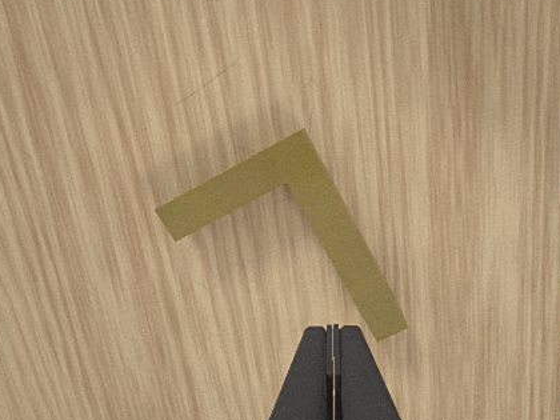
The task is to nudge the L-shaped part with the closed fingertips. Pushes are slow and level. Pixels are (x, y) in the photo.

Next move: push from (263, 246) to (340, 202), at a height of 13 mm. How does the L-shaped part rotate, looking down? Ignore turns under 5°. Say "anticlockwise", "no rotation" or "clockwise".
no rotation
